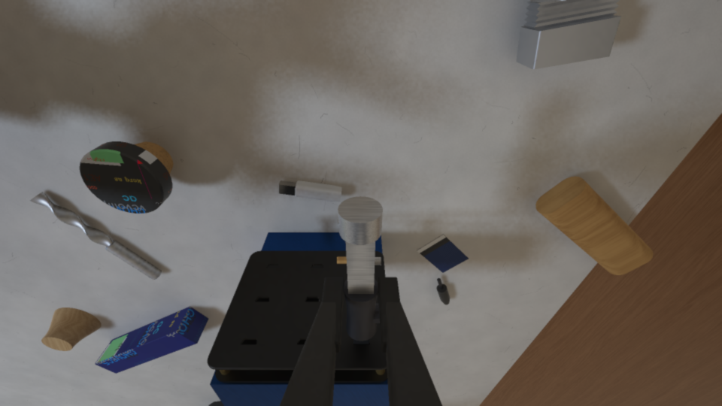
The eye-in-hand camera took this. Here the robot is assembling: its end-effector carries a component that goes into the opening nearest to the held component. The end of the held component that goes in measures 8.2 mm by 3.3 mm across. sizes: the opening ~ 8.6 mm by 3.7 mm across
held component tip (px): [361, 341]
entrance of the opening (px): [361, 341]
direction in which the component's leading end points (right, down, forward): [0.01, 0.81, 0.59]
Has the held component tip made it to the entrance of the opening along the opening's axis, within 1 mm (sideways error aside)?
yes
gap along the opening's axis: 0.2 mm
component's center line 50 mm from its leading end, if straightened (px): [361, 278]
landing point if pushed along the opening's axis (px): [361, 341]
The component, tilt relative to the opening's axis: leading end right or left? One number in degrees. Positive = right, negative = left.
0
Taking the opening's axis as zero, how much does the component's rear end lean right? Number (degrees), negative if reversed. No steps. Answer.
0
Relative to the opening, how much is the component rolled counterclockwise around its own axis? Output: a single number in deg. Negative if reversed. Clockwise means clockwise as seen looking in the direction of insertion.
0
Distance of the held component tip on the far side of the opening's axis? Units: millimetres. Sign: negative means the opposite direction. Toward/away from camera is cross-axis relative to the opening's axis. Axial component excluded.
0.0
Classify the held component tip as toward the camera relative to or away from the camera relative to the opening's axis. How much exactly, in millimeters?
0.0 mm
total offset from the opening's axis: 0.2 mm
